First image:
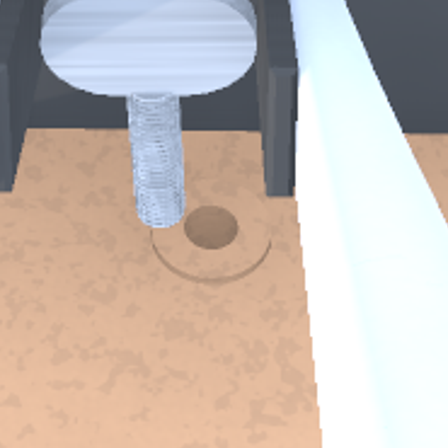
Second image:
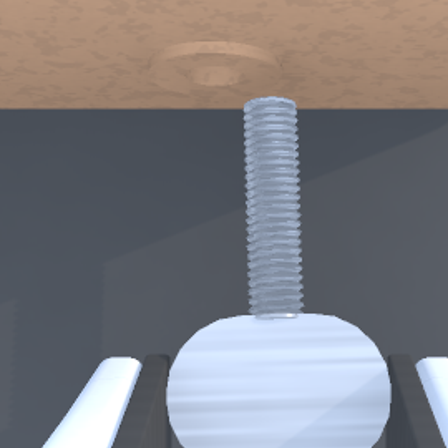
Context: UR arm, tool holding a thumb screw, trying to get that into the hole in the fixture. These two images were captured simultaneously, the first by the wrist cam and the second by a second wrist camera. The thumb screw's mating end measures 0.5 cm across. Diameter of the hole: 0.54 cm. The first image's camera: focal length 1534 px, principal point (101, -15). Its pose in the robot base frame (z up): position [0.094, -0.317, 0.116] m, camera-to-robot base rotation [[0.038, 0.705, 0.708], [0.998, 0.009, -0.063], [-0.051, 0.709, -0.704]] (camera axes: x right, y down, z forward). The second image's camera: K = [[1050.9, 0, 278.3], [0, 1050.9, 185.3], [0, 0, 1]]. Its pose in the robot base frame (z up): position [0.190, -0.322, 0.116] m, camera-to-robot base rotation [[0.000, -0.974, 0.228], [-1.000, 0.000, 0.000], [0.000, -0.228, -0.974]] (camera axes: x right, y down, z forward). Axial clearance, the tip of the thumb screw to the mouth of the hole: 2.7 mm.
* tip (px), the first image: (160, 209)
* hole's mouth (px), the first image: (211, 227)
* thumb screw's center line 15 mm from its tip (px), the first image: (154, 113)
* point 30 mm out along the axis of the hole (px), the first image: (215, 22)
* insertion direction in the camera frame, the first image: [0.04, 0.71, 0.71]
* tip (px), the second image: (270, 104)
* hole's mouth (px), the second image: (215, 76)
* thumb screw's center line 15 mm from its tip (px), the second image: (274, 266)
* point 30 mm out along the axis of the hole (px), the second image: (210, 410)
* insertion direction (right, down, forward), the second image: [0.00, -0.97, 0.23]
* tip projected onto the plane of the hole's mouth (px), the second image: (270, 76)
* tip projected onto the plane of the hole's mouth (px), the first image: (161, 224)
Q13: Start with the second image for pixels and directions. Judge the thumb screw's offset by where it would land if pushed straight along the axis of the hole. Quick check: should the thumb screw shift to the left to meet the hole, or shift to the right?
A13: It should shift to the left.
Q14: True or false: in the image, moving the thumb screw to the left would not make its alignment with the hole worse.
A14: True
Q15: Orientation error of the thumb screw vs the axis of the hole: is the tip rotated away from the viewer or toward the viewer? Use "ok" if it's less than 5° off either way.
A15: ok
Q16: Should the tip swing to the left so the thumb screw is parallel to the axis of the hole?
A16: no
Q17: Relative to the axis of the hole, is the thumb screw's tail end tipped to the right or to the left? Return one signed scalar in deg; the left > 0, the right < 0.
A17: -1.7
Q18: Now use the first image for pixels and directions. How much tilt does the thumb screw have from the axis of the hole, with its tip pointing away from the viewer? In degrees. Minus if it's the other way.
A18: 0.8
